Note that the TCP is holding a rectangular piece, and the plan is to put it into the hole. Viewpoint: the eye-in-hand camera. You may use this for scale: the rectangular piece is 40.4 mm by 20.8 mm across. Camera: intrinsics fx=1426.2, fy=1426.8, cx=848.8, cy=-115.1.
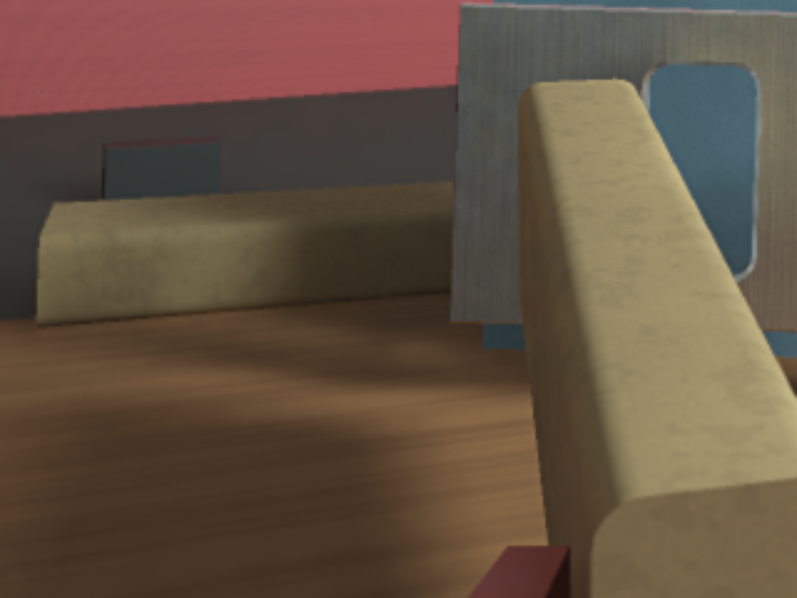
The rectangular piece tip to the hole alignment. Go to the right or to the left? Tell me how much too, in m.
0.0180 m right

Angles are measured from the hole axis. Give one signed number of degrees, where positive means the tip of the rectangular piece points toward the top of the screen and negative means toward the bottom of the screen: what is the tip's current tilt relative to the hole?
6

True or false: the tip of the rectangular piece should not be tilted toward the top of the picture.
True

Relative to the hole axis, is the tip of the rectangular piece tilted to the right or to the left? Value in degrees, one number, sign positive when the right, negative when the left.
-15

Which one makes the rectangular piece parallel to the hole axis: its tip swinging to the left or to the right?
Right

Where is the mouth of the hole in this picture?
(699, 171)

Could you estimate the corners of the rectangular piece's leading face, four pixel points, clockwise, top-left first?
(517, 83), (639, 77), (639, 301), (519, 311)

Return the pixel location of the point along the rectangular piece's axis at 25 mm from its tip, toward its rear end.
(592, 241)

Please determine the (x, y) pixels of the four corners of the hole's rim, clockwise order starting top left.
(647, 64), (757, 68), (750, 278), (641, 275)

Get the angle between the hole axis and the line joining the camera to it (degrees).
12

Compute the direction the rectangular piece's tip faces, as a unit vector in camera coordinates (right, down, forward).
[-0.26, -0.09, 0.96]

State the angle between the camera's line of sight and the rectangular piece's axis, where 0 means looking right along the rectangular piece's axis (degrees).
18

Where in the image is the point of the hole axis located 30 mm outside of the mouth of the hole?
(681, 204)

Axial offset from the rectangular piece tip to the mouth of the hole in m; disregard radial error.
Unclear when looking along the axis: roughly 0.0140 to 0.0440 m. A side view would settle it.

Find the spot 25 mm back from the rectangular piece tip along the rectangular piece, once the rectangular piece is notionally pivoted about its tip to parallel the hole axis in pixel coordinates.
(549, 226)

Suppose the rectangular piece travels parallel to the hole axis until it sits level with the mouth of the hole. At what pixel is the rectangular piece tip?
(606, 164)

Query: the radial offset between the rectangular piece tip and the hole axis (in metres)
0.0181
